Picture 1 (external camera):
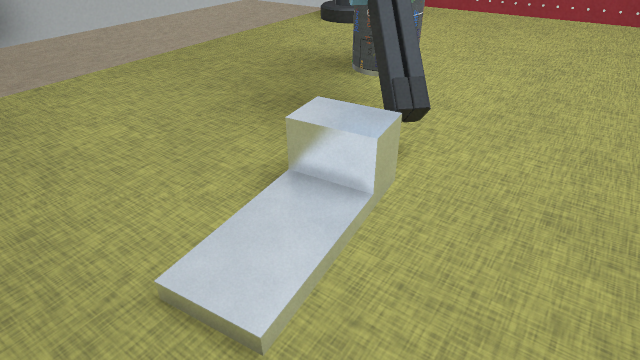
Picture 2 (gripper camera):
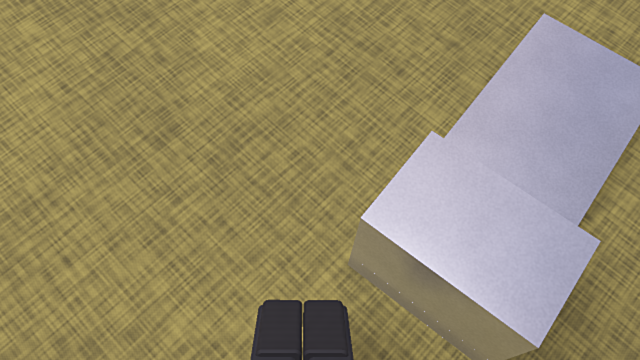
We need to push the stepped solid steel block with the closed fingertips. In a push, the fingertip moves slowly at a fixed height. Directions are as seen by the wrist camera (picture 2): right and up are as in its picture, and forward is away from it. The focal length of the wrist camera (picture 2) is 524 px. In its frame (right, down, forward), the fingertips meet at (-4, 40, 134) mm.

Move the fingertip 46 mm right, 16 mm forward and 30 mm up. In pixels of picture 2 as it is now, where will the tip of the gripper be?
(466, 218)

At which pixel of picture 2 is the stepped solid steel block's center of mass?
(496, 199)

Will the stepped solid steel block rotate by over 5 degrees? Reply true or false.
false

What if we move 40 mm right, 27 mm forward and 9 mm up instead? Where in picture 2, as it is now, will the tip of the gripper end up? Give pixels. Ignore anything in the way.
(434, 280)

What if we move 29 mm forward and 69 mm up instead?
(305, 86)

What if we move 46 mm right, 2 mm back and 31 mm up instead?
(483, 216)
